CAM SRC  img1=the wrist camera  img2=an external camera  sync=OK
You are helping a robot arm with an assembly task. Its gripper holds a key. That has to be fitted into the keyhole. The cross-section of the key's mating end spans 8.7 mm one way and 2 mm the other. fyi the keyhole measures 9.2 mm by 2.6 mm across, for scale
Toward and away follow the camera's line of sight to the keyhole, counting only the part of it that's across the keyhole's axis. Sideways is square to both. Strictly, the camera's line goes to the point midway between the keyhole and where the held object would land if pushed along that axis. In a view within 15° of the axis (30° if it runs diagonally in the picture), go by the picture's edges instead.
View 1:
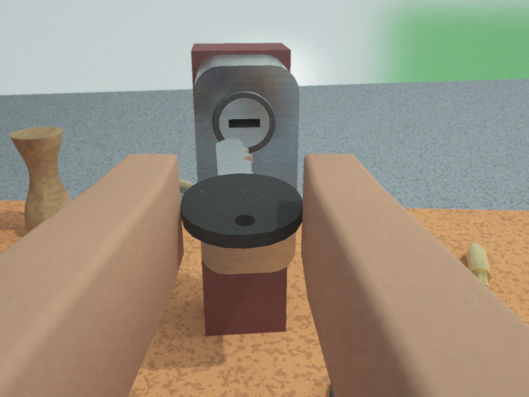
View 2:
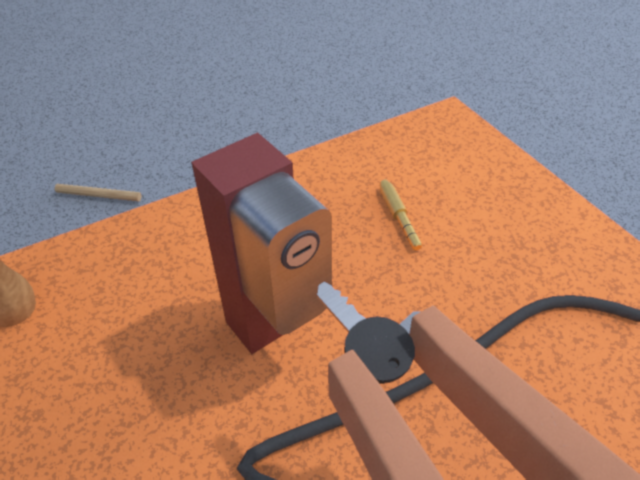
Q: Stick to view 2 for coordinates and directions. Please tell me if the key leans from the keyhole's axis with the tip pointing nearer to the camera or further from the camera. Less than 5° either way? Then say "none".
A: Nearer
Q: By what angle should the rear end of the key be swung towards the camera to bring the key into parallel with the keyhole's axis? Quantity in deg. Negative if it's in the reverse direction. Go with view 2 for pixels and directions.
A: 8
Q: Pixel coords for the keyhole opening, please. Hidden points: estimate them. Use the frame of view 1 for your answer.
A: [244, 123]
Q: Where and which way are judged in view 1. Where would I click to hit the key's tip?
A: [232, 141]
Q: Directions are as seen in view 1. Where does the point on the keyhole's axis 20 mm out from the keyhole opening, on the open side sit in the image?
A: [248, 141]
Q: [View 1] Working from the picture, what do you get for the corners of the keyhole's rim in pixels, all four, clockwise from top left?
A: [228, 119], [260, 118], [260, 127], [228, 127]
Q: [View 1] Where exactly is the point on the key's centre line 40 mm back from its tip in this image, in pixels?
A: [244, 225]
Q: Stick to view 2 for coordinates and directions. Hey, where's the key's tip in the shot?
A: [321, 284]
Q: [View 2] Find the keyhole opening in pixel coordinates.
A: [301, 251]
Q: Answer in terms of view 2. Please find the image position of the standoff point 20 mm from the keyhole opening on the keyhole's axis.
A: [332, 282]
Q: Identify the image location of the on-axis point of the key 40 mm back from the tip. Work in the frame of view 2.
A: [392, 363]
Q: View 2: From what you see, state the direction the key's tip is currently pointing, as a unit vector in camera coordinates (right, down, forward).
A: [-0.62, -0.65, 0.44]
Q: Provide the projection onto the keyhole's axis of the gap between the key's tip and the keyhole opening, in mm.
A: 18.2 mm
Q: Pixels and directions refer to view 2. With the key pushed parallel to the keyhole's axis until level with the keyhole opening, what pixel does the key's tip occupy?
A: [293, 256]
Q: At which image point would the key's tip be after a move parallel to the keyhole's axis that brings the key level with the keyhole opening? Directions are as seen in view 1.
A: [230, 125]
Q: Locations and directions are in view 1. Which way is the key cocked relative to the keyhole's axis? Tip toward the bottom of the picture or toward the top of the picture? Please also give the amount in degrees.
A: Up, 8°
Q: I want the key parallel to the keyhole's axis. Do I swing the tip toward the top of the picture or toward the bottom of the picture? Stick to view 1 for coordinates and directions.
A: Down
